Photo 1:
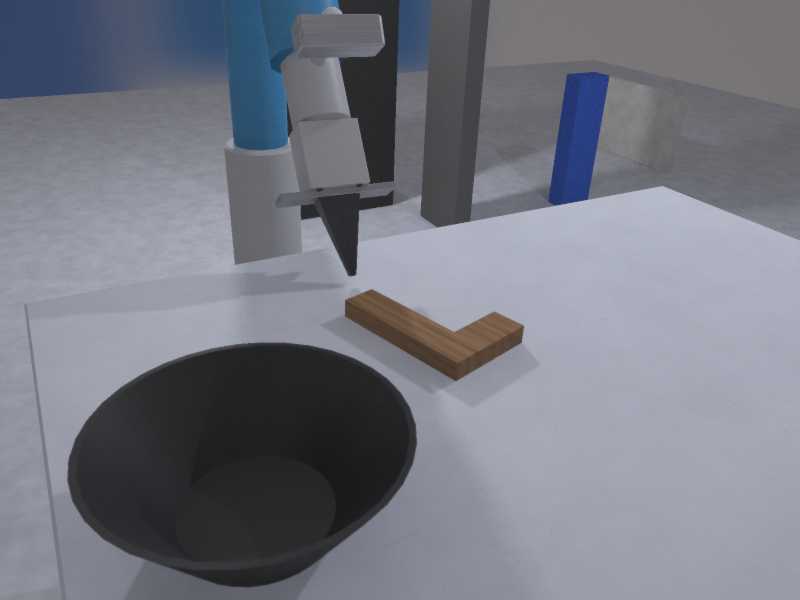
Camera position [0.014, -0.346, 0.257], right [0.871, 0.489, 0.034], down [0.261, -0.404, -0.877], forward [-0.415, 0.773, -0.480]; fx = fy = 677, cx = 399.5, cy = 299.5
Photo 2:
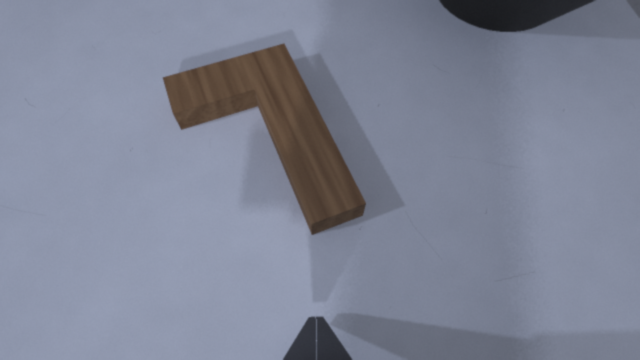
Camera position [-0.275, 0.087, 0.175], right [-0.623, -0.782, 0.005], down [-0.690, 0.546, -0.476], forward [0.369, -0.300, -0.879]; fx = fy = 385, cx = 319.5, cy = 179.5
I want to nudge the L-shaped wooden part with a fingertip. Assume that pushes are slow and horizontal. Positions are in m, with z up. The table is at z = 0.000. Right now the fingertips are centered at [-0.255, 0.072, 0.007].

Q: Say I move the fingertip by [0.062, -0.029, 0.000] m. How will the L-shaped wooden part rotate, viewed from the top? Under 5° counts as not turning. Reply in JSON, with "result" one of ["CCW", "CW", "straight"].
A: {"result": "straight"}
